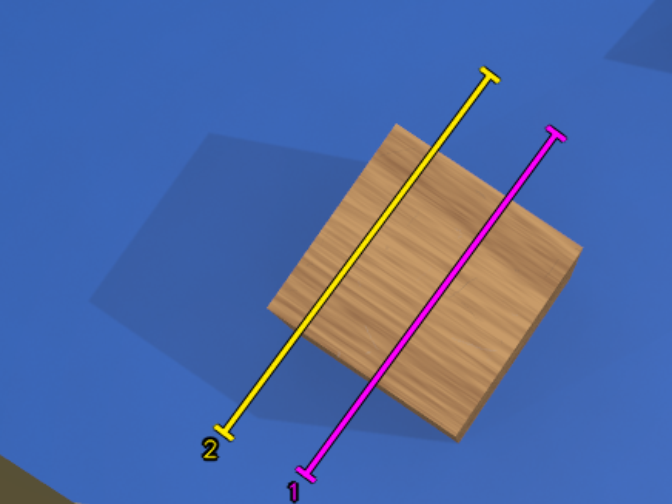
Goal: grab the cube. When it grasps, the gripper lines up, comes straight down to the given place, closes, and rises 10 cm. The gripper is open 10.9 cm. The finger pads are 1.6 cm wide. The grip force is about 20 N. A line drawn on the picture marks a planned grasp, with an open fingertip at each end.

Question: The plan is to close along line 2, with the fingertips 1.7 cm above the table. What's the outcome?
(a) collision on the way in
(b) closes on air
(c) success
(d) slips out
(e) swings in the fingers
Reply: c
